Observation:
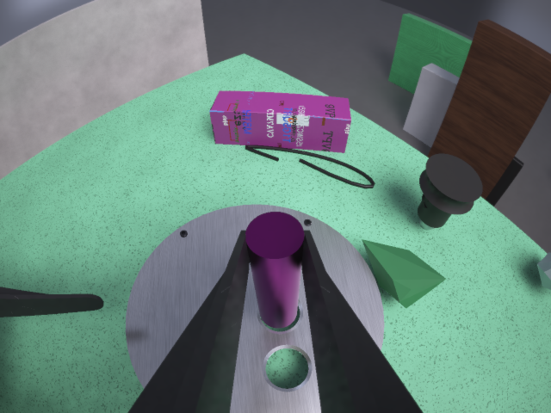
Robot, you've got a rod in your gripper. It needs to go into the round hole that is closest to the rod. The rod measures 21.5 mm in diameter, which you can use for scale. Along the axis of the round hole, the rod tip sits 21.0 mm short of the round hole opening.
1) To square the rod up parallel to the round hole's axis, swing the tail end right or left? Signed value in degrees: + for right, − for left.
+2
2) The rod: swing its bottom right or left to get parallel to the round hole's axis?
left
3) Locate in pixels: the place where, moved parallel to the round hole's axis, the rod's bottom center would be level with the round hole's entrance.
(278,321)
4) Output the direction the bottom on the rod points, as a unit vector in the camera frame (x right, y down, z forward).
[0.03, 0.66, 0.75]
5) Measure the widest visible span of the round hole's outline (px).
40 px
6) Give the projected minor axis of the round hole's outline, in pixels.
37 px
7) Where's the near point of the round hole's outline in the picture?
(279,331)
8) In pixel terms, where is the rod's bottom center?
(278,310)
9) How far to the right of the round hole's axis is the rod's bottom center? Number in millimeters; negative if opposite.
-1
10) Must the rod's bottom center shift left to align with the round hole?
no
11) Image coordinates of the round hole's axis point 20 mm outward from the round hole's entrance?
(280,301)
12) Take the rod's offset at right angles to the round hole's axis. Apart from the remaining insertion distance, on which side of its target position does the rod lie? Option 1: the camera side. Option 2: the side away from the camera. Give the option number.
1
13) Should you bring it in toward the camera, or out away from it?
Out away from it
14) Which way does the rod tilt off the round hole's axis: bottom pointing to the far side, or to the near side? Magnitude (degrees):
near side, 3°
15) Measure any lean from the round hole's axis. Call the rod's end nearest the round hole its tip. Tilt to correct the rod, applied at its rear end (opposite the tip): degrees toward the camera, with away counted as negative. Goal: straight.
3°
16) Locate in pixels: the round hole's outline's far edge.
(280,293)
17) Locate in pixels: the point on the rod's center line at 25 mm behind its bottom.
(277,292)
